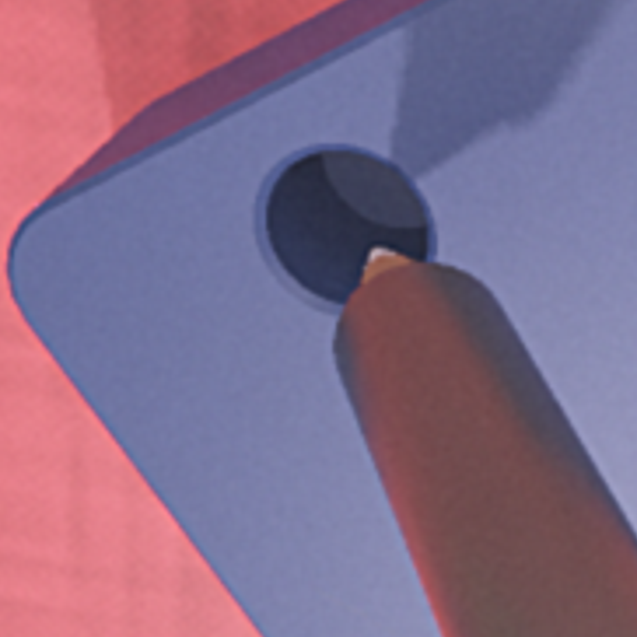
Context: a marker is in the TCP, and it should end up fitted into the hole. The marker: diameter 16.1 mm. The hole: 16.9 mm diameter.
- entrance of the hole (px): [345, 233]
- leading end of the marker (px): [378, 255]
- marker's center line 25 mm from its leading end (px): [425, 349]
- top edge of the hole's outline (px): [333, 152]
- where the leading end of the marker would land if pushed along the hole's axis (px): [394, 230]
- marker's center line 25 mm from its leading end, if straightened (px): [321, 350]
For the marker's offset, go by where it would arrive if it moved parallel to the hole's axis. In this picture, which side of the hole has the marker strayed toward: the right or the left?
It has strayed toward the right.
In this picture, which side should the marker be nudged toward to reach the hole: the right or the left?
It should be nudged toward the left.
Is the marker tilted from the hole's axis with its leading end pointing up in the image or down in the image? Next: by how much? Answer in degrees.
1° up
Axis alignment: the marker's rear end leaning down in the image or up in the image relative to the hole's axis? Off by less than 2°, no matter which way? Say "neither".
neither
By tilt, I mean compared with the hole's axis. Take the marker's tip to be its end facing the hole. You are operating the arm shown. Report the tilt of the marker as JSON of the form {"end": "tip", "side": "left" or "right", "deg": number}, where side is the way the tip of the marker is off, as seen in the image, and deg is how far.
{"end": "tip", "side": "left", "deg": 21}
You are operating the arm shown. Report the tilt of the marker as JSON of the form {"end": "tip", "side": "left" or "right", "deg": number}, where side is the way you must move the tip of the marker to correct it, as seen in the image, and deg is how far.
{"end": "tip", "side": "right", "deg": 21}
